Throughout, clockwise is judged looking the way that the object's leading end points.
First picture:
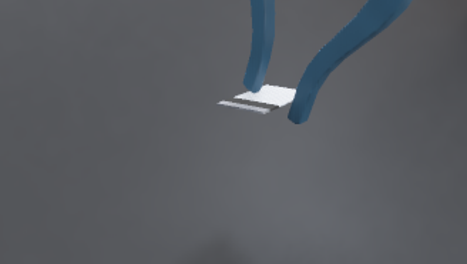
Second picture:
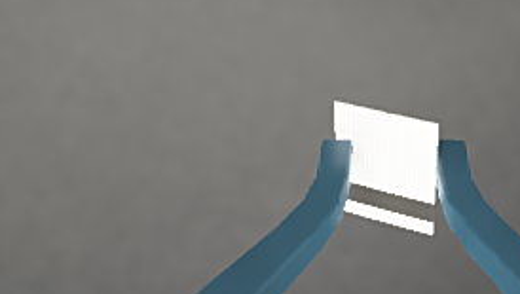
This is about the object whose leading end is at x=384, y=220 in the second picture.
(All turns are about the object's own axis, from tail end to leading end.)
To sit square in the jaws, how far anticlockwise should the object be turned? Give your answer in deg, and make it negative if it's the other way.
25
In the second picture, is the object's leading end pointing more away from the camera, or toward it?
Away
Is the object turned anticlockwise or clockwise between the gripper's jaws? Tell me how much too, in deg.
Clockwise, 25 deg
